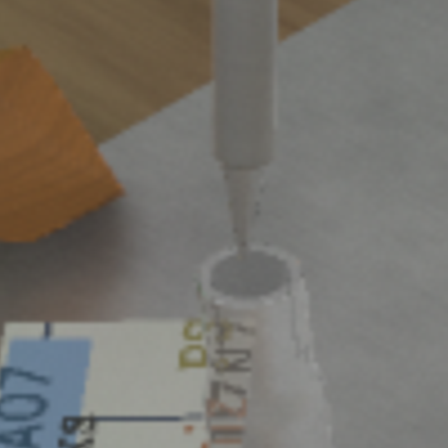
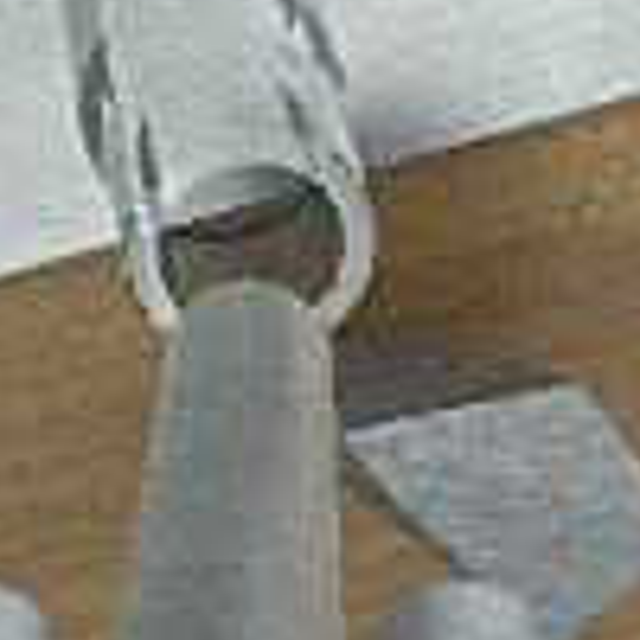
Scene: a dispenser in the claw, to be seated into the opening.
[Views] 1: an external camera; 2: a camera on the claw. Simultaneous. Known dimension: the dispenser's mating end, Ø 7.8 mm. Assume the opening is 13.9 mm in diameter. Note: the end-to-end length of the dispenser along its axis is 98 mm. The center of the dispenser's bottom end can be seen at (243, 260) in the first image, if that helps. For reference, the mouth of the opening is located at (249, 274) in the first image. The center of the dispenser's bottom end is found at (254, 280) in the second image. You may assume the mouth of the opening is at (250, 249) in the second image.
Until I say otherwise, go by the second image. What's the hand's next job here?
Tilt the dispenser's rear end 5° right and 13° away from the camera, pivoting on its tip. Then slide it straight in.
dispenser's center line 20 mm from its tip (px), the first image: (244, 154)
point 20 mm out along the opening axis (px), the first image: (237, 181)
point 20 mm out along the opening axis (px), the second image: (285, 381)
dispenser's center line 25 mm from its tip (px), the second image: (246, 384)
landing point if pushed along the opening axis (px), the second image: (249, 260)
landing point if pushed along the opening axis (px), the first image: (245, 276)
